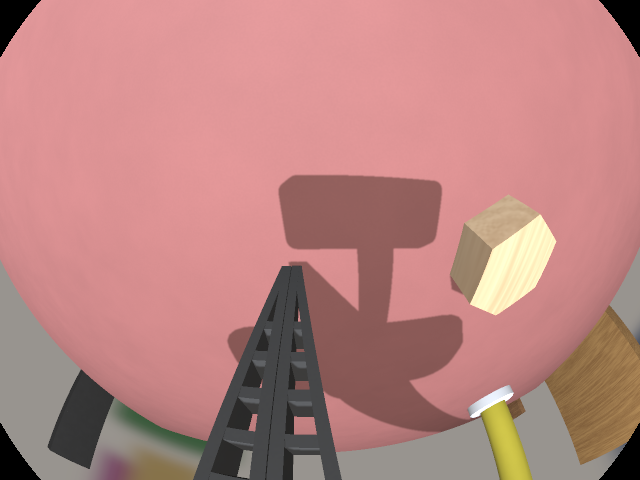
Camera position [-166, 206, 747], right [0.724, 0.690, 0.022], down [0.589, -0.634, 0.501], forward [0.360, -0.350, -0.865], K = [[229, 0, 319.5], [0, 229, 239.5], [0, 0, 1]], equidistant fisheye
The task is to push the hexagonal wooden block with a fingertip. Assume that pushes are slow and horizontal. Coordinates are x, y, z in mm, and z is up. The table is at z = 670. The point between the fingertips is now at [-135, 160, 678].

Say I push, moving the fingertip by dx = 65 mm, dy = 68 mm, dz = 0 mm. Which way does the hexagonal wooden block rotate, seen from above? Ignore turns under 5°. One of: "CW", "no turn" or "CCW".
no turn

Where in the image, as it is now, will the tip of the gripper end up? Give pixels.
[497, 255]

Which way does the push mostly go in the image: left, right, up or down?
right

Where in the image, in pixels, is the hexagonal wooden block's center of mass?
[505, 258]

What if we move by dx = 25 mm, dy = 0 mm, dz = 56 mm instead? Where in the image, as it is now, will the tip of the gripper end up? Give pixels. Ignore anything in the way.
[352, 438]
